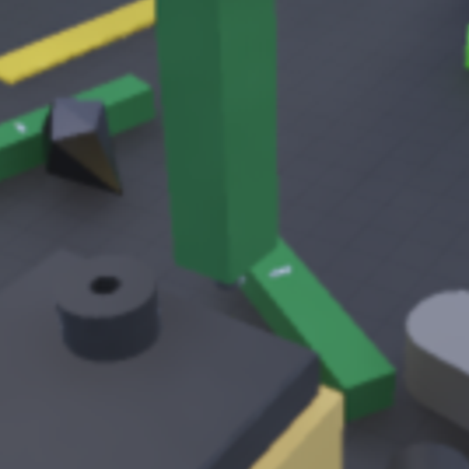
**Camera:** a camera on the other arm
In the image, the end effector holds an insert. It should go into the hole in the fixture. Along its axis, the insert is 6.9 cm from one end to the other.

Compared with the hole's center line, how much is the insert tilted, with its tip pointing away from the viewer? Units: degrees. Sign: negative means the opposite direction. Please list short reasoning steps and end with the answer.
If it were straight, the insert would be seen about 53° from end-on
It's seen about 57° from end-on
Its tail end leans 57 - 53 = 4° away from the viewer, so its tip points toward the viewer
So: -4
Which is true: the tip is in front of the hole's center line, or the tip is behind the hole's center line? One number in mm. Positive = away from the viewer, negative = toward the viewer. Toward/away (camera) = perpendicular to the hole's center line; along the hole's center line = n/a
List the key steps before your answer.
Tip at (228, 282), hole at (105, 285)
Gap along the axis ≈ 3.9 mm
Pushed straight in, it lands at (229, 303)
Its miss has a component of 32.4 px toward the viewer
Scale that way ≈ 4.08 px/mm
Offset = 32.4 / 4.08 = 7.9 mm
So: -7.9
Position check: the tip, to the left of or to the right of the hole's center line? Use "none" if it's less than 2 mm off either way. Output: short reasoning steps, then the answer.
Tip at (228, 282), hole at (105, 285)
Gap along the axis ≈ 3.9 mm
Pushed straight in, it lands at (229, 303)
Its miss has a component of 121.4 px to the right
Scale that way ≈ 6.77 px/mm
Offset = 121.4 / 6.77 = 17.9 mm
So: right
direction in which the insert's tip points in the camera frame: [0.04, 0.79, 0.62]
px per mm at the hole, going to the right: 6.7
